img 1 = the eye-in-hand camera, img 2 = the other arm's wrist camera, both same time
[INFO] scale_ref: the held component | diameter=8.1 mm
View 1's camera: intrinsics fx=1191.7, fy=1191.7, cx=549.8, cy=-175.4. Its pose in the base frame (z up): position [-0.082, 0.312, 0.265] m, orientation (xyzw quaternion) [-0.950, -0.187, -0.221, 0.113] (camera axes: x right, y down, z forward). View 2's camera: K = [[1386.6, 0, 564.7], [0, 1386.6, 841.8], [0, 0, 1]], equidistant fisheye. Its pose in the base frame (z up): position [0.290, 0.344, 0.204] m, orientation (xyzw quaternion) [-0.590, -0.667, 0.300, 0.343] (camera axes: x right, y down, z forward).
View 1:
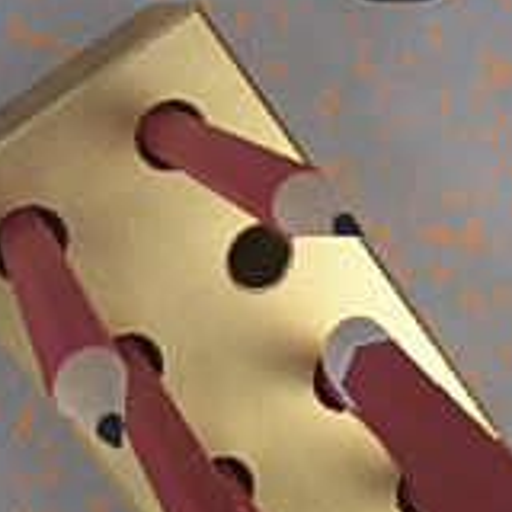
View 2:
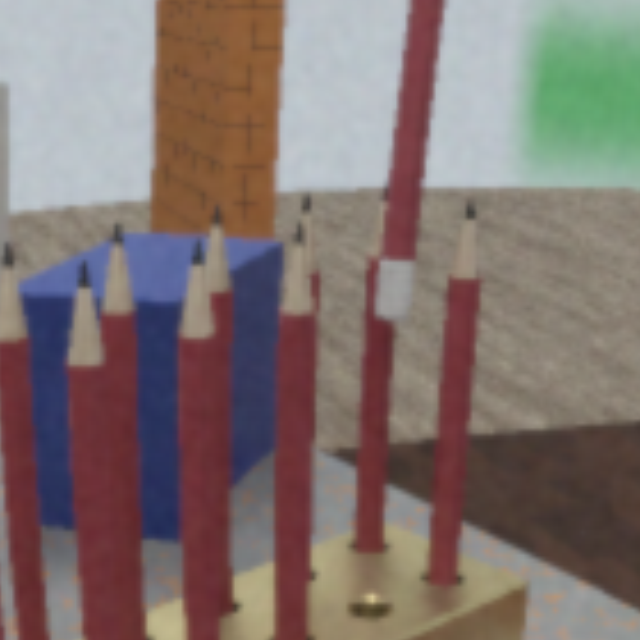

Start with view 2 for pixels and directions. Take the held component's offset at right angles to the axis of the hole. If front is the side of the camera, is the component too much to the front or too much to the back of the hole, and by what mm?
Too much to the back, 7.1 mm.

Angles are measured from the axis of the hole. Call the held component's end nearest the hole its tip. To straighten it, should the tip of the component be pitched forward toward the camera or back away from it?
The tip should be pitched back away from the camera.

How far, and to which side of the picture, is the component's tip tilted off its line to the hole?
2° to the left
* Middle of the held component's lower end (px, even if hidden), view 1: [355, 350]
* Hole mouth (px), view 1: [260, 257]
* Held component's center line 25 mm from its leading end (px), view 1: [397, 399]
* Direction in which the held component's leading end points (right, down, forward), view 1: [-0.32, 0.21, 0.92]
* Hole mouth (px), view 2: [370, 607]
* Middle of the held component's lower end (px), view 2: [391, 319]
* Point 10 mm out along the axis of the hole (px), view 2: [371, 571]
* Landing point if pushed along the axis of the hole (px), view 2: [377, 595]
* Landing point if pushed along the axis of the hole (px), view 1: [222, 244]
